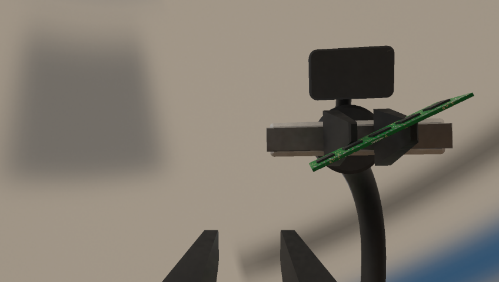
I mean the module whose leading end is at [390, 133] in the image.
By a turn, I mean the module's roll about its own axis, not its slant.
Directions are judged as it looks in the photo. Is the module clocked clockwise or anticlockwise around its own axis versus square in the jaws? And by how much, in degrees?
25° anticlockwise
